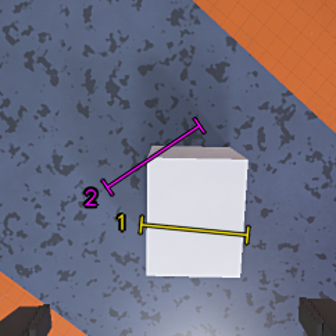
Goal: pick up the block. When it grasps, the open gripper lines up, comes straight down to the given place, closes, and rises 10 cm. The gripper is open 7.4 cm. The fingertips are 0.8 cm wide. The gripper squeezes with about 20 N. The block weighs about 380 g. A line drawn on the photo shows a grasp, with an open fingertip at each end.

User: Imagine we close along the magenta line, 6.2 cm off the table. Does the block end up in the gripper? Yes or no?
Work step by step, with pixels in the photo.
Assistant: Open fingertips: (107, 187) and (199, 125)
Way in: clear.
The fingers overlap it by 2.8 cm from their tips.
They meet a corner or a slope.
That's too steep for friction to hold.
Answer: No
